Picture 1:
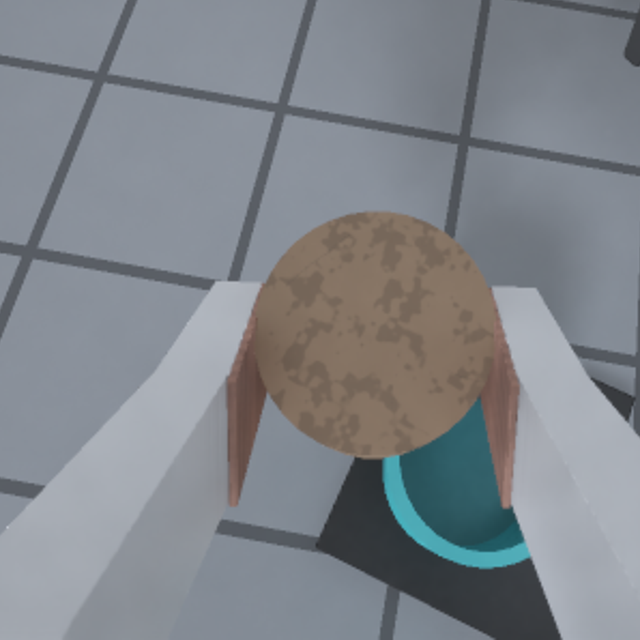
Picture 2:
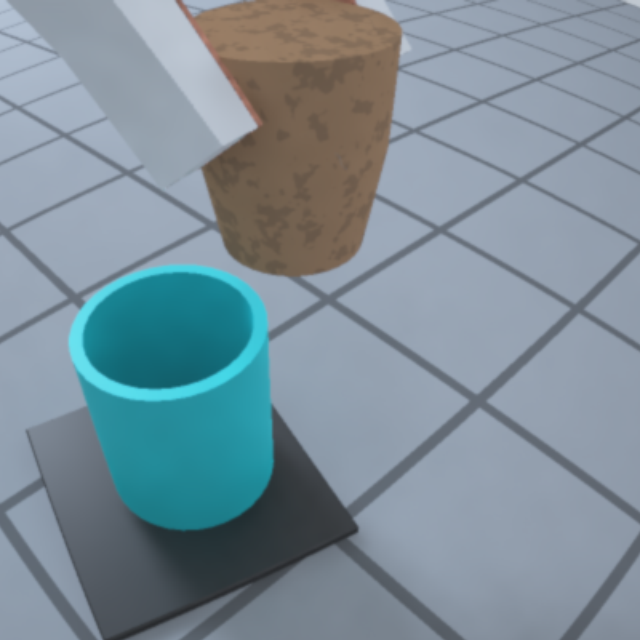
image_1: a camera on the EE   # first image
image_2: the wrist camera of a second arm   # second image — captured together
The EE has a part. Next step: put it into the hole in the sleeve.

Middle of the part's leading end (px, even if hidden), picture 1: (374, 372)
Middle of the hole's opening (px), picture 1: (483, 456)
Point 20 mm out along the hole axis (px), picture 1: (498, 448)
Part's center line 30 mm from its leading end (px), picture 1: (375, 339)
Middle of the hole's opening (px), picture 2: (167, 325)
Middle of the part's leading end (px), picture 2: (292, 233)
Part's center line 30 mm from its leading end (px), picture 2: (290, 81)
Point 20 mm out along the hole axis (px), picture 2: (152, 238)
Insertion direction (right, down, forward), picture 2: [0.04, 0.68, 0.73]
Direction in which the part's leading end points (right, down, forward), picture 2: [0.04, 0.68, 0.73]
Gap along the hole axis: 1.4 cm
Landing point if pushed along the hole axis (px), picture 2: (293, 293)
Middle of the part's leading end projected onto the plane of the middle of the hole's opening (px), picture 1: (374, 384)

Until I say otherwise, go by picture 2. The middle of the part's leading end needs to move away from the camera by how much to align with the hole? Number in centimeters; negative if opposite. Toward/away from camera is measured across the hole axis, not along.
-0.6

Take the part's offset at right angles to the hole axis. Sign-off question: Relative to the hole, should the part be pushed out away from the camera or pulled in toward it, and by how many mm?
In toward the camera, 6 mm
